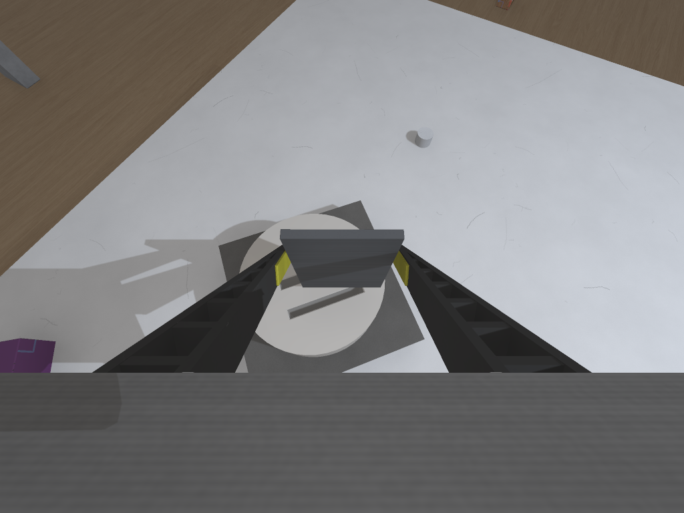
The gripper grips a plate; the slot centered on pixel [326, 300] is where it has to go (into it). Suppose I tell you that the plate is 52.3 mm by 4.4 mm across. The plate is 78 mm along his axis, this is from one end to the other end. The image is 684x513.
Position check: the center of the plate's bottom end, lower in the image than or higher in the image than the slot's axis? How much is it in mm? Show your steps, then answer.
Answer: Lower end at (341,284), slot at (326,300)
Gap along the axis ≈ 10.2 mm
Pushed straight in, it lands at (341,288)
Its miss has a component of 12.2 px up in the image
Scale that way ≈ 1.39 px/mm
Offset = 12.2 / 1.39 = 8.8 mm
So: higher, 8.8 mm

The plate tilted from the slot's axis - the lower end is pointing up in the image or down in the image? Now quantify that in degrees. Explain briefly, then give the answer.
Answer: Lower end at (341,284)
50 mm back along its center line: (341,257)
If it were straight, that would be at (342,257)
The difference has a component of 0.1 px down in the image
At about 1.82 px/mm, that's 0.1 / 1.82 = 0.1 mm
Its back end leans asin(0.1 / 50) = 0° that way
So: 0 degrees

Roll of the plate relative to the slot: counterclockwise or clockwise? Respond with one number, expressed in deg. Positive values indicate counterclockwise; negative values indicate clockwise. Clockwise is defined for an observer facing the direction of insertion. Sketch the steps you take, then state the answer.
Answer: Across its lower end, its midline runs from (302,284) to (380,284)
Matched to the slot, that would run from (304,297) to (377,271)
So it's rolled about 20° clockwise
So: -20
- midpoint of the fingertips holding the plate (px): (342,253)
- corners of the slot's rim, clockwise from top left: (287,309), (360,283), (364,291), (289,318)
